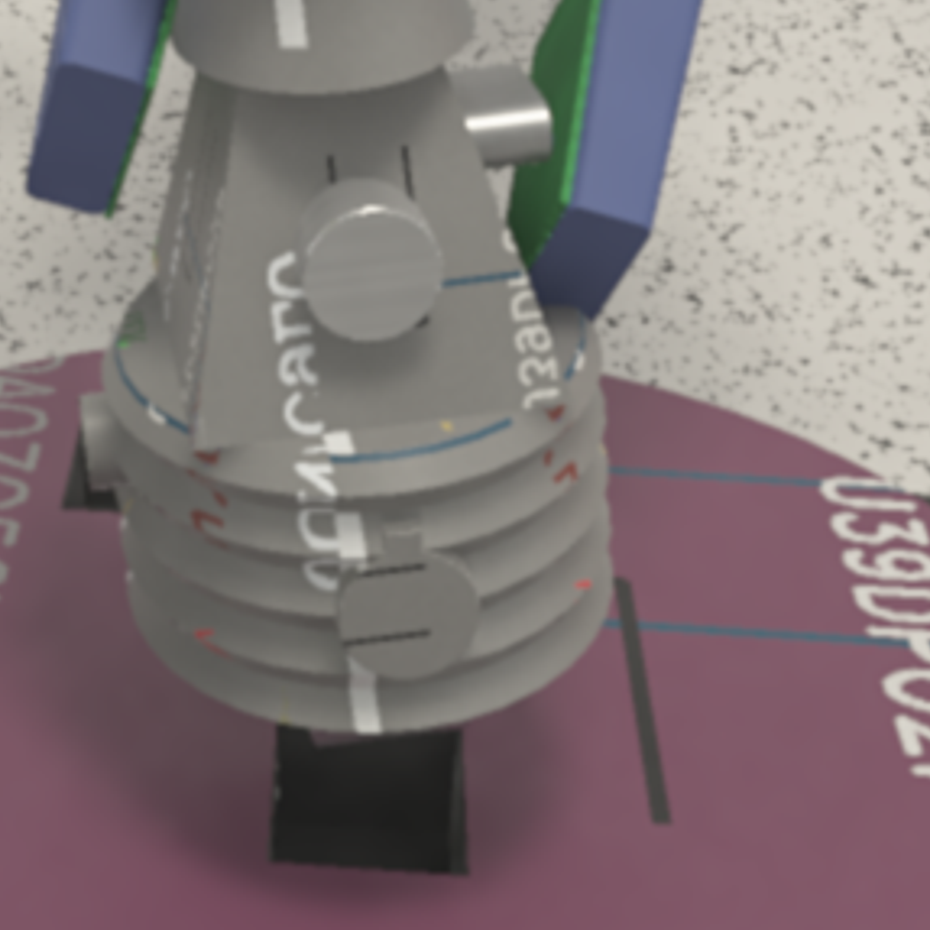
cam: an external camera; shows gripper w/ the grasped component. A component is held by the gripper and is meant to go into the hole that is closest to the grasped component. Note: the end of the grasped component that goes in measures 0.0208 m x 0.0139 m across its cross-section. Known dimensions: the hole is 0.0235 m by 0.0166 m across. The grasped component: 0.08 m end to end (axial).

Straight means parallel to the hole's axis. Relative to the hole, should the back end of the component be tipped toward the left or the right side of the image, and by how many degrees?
Toward the right side, 8 degrees

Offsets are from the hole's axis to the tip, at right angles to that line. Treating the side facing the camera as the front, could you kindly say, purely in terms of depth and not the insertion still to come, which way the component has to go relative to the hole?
Toward the front

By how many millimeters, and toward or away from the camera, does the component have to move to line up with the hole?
4 mm toward the camera.

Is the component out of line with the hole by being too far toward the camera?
No

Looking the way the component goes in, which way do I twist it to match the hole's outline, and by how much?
Clockwise, 9°

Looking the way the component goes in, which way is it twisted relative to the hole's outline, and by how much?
Counterclockwise, 9°

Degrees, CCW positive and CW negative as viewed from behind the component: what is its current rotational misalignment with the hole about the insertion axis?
9°

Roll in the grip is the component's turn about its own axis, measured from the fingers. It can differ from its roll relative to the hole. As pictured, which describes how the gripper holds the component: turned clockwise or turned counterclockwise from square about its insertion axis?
It's held turned counterclockwise from square.

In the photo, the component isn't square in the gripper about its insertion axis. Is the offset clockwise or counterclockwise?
Counterclockwise

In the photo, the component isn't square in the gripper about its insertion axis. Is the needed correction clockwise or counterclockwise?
Clockwise
